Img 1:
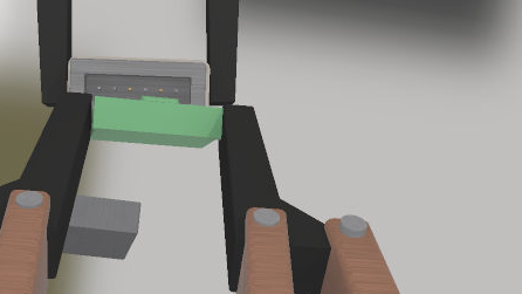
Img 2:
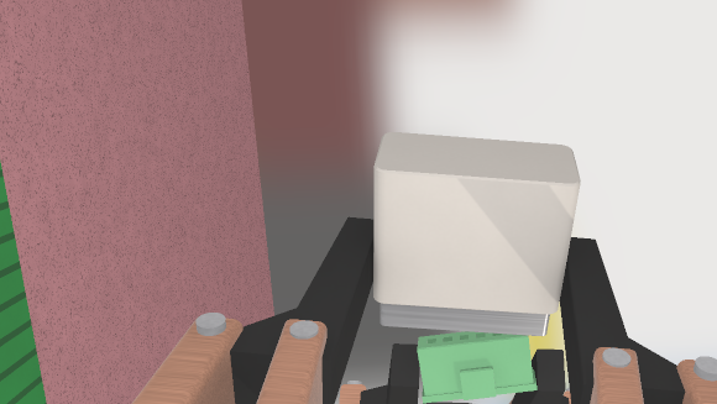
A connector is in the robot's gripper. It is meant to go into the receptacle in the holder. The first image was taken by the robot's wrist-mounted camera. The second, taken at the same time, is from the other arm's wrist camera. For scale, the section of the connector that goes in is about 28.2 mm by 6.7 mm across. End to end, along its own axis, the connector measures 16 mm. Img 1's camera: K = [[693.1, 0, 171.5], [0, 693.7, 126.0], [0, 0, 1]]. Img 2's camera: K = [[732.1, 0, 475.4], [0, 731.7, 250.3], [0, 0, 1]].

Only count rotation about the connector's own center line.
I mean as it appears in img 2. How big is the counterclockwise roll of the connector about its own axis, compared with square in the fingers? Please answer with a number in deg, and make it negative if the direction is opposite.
-2
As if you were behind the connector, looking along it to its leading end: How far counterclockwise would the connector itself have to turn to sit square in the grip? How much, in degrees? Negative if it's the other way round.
-2
